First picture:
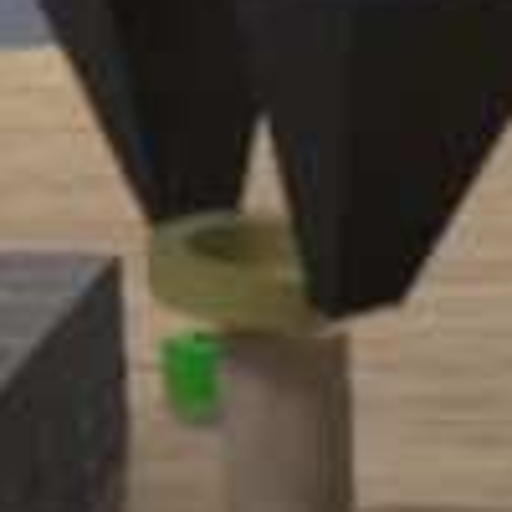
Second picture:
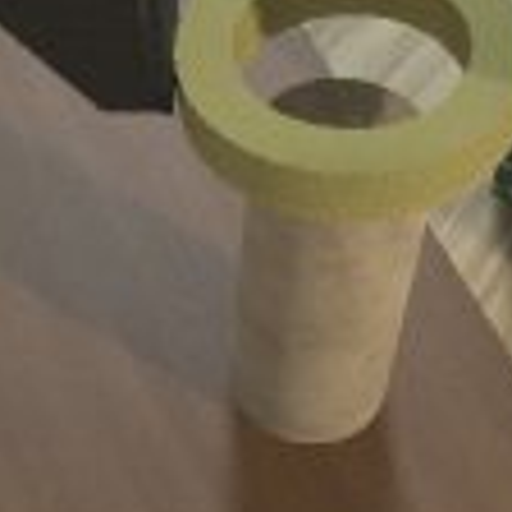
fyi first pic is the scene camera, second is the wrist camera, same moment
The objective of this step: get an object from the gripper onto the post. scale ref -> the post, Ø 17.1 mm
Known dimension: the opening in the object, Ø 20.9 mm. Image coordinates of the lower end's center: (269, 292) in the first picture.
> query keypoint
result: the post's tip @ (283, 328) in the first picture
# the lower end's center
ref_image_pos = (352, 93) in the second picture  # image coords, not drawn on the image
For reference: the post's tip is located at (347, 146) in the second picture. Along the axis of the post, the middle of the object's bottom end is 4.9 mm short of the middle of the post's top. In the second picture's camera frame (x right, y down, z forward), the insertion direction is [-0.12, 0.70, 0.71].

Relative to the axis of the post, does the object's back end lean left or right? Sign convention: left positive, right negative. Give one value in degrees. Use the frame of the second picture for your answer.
7
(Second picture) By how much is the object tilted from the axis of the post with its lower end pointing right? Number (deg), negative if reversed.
7
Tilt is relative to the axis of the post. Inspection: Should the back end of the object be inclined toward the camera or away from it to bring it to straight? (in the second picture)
The back end should be inclined 2° toward the camera.
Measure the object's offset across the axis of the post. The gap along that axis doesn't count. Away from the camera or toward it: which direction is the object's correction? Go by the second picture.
Toward the camera.
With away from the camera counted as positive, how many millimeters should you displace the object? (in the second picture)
-2 mm
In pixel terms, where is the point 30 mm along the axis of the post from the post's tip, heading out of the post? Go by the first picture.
(275, 90)
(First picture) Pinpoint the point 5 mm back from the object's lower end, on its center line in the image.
(269, 253)
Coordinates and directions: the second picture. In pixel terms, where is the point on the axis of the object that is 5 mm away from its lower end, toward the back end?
(352, 52)
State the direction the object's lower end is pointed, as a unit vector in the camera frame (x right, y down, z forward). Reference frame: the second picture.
[0.00, 0.74, 0.68]
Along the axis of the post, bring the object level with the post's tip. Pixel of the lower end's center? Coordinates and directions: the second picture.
(345, 130)
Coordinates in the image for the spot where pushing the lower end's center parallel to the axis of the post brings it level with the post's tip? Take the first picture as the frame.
(271, 330)
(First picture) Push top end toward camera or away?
away
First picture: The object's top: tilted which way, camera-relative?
Toward the camera.
